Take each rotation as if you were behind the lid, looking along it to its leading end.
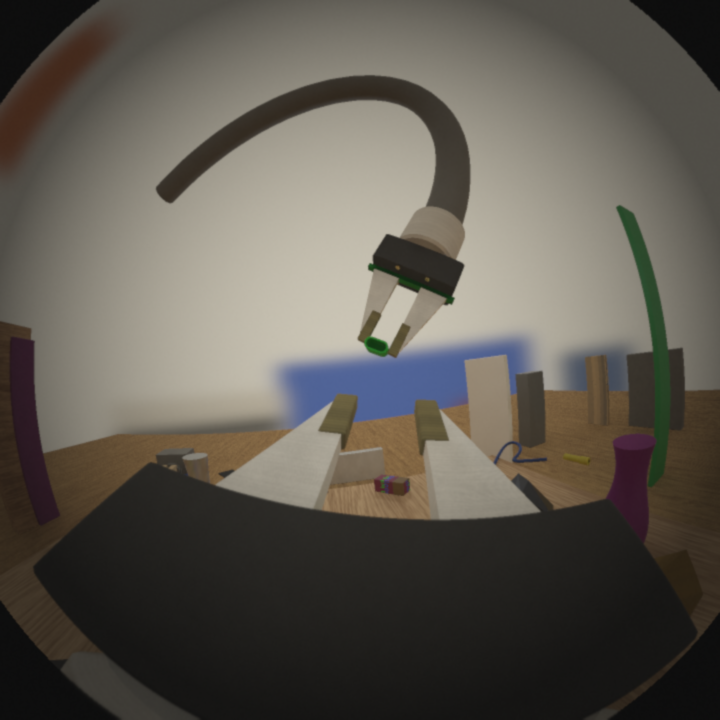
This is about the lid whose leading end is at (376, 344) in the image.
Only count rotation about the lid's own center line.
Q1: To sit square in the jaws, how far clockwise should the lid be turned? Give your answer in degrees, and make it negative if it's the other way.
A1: -4
